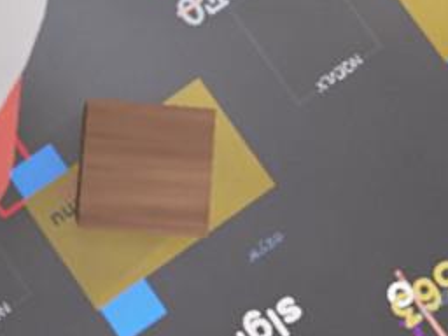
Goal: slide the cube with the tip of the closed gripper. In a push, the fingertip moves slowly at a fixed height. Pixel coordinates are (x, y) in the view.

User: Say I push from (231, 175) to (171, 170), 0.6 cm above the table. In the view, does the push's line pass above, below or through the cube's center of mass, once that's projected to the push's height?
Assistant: Through it

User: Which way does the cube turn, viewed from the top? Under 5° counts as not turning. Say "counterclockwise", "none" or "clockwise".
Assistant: none
